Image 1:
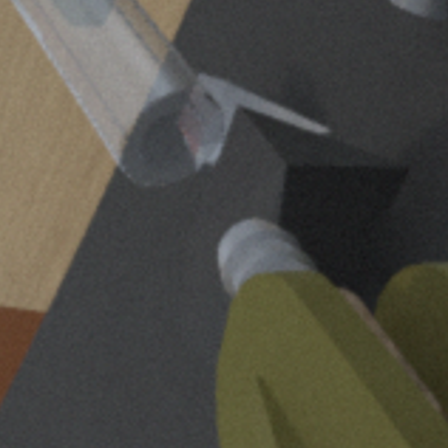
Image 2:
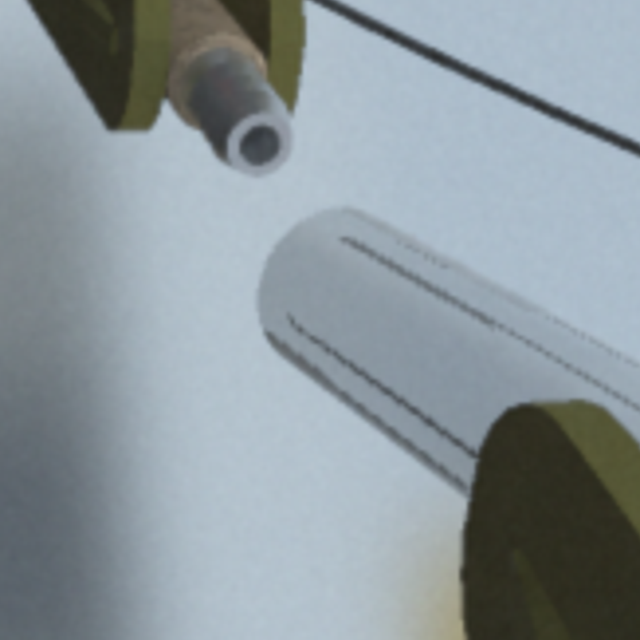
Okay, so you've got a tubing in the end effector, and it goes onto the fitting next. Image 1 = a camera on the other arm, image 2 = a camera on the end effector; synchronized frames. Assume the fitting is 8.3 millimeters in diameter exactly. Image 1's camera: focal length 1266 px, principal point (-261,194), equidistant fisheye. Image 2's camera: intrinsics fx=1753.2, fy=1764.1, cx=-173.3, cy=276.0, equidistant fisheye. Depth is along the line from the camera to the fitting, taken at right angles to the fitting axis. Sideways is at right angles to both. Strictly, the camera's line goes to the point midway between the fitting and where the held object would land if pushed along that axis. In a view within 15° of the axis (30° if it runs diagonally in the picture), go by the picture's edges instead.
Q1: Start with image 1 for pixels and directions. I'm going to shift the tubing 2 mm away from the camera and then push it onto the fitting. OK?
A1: Not yet. That move goes the wrong way. Swing the tubing's rear end 13° away from the camera, pivoting on its leading end. Shift the tubing 2 mm towards the camera. Then push it straight on.
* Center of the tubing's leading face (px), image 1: (172,140)
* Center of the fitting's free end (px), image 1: (249,248)
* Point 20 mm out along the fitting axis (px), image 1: (183,157)
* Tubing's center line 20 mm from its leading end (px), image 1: (107,48)
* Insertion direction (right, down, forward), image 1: [0.02, 0.46, -0.89]
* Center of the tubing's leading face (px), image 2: (331,288)
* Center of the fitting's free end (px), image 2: (260,145)
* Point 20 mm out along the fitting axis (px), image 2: (323,239)
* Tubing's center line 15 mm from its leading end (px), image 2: (421,346)
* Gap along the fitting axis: 27 mm
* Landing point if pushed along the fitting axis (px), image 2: (246,156)
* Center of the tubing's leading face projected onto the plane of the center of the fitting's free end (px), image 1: (258,258)
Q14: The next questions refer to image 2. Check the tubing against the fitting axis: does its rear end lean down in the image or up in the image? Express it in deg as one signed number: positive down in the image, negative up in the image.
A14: -11
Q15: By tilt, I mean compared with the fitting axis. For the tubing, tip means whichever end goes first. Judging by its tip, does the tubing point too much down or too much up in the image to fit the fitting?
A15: down
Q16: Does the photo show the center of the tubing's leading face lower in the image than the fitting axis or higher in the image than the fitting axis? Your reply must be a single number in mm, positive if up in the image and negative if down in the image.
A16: -1
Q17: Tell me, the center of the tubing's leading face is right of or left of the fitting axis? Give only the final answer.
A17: Left
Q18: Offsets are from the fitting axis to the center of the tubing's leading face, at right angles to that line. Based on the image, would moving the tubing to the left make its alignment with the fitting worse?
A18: Yes
